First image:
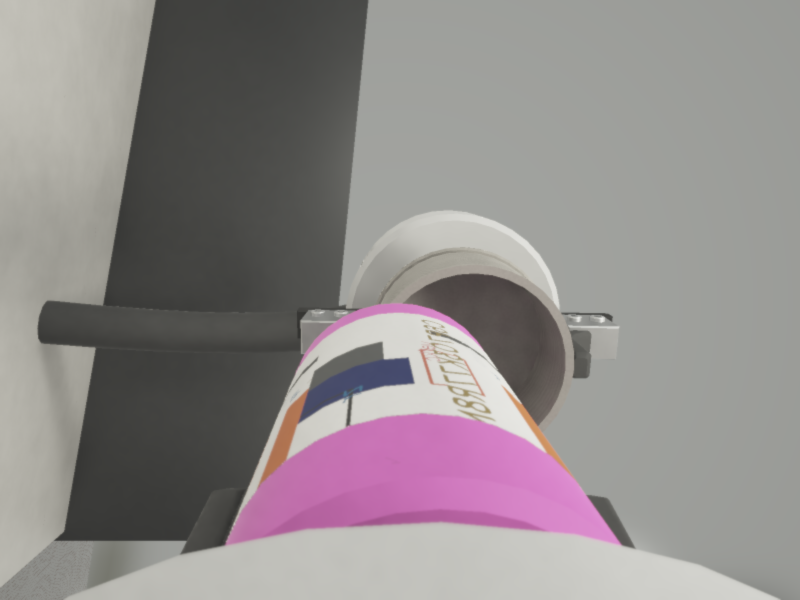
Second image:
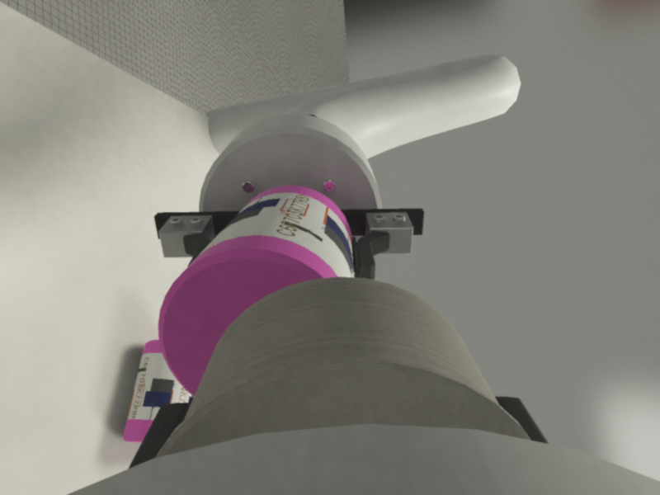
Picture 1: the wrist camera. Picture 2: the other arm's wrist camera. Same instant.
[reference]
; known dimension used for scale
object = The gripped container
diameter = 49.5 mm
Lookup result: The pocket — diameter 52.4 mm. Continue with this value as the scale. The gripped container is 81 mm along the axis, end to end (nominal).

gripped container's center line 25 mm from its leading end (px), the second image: (270, 300)
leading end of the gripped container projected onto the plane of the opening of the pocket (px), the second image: (240, 391)
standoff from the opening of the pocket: 18 mm
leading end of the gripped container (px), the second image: (253, 345)
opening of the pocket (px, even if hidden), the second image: (340, 401)
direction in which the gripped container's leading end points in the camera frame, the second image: [-0.04, 0.32, -0.95]
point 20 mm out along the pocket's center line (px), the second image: (337, 349)
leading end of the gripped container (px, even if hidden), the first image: (394, 400)
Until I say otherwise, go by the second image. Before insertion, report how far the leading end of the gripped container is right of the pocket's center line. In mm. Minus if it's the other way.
-21
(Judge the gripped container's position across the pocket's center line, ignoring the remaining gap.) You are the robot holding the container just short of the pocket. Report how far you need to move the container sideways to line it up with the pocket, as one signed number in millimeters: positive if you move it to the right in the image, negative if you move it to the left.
+21 mm
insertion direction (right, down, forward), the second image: [0.01, 0.33, -0.95]
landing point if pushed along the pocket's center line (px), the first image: (395, 375)
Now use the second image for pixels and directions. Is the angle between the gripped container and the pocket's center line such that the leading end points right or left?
left
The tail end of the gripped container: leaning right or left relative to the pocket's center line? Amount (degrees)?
3.3° right
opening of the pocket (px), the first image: (470, 366)
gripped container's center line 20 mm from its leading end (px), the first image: (399, 437)
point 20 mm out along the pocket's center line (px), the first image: (481, 394)
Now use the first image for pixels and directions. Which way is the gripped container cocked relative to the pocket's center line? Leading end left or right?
left
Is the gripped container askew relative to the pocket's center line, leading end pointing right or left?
left
